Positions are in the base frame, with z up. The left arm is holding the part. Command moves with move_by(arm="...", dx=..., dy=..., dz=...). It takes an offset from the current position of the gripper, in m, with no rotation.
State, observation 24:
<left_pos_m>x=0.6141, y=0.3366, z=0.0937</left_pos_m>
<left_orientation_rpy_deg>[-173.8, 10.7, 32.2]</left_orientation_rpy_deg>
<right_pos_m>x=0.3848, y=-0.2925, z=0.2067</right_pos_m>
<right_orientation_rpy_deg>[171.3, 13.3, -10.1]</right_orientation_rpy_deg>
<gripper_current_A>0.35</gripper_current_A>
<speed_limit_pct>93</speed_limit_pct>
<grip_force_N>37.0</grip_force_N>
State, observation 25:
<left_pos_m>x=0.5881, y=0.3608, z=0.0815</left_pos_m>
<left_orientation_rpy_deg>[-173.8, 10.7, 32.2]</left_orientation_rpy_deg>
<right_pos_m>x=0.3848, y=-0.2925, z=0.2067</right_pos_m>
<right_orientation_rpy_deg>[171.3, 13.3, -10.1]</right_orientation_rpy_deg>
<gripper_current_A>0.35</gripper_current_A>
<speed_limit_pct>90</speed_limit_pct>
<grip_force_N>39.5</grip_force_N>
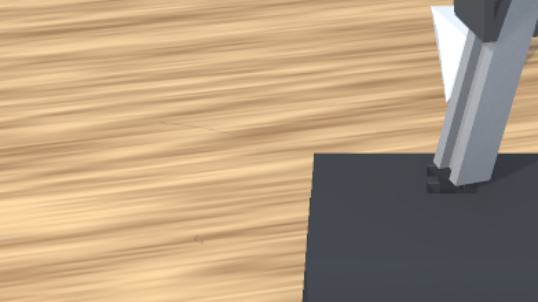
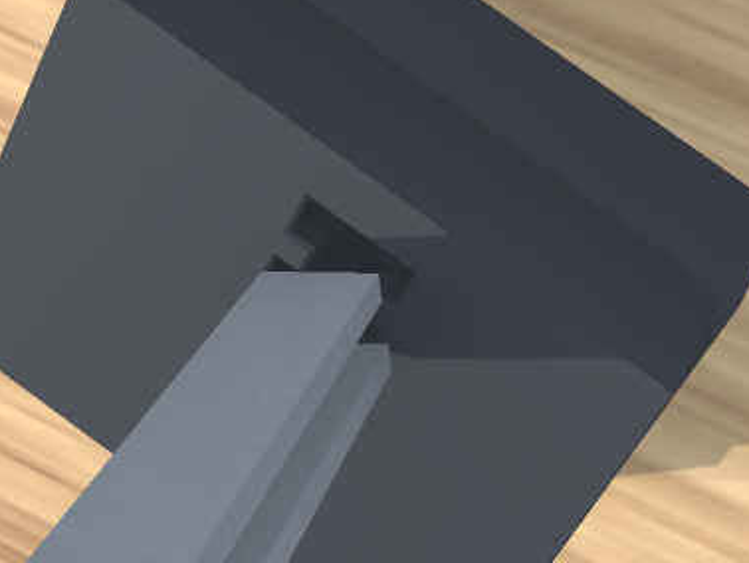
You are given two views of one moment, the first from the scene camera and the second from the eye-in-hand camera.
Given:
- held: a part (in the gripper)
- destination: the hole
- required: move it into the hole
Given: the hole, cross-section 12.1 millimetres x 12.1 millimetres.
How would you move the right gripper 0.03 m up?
move_by(arm="right", dx=0.0000, dy=0.0000, dz=0.0300)
